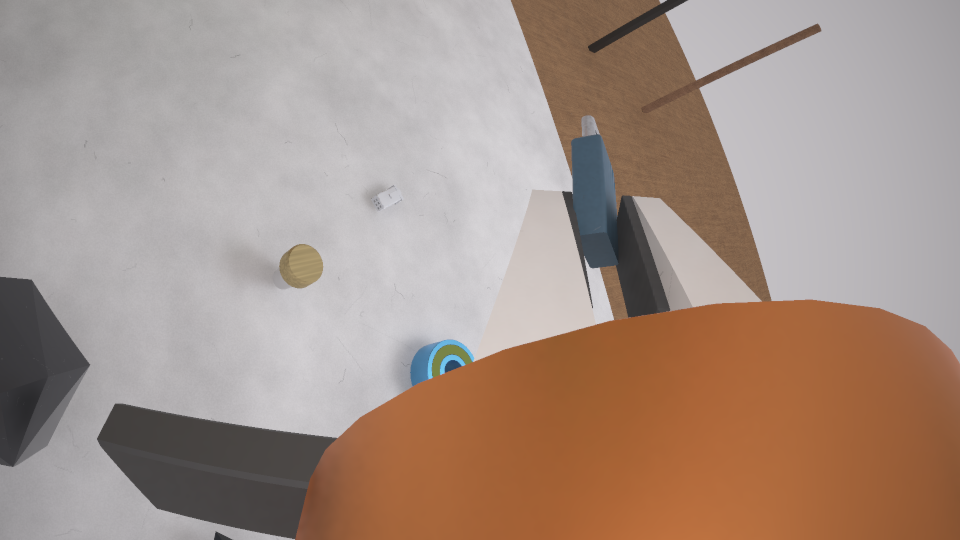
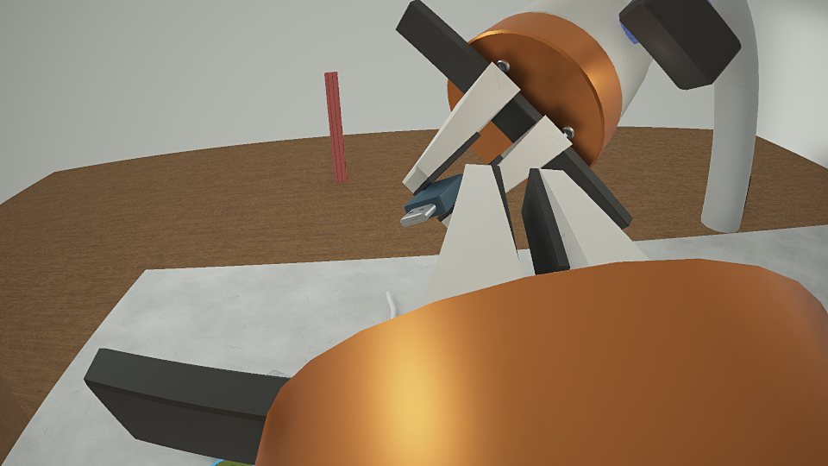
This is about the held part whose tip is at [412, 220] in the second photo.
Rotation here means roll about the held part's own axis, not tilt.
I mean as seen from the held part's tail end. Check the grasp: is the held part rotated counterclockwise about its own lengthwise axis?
yes
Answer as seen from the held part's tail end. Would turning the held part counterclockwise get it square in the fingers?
no
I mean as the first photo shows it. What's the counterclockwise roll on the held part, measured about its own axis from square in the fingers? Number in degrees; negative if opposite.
24
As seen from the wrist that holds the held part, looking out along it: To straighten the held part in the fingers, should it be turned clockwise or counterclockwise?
clockwise
